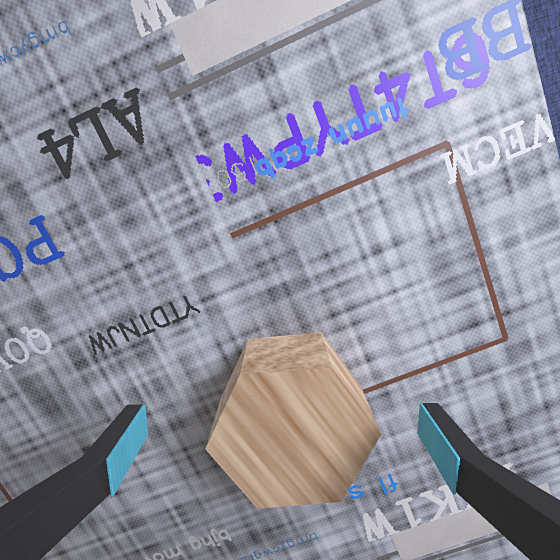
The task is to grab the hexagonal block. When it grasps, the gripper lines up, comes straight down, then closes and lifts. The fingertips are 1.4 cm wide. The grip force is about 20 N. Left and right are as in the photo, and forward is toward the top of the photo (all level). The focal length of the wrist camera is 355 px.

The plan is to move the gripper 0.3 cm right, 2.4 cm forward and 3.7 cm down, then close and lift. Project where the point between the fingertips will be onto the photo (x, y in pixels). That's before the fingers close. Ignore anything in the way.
(287, 330)

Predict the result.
A finger catches its edge, and pushes it aside.
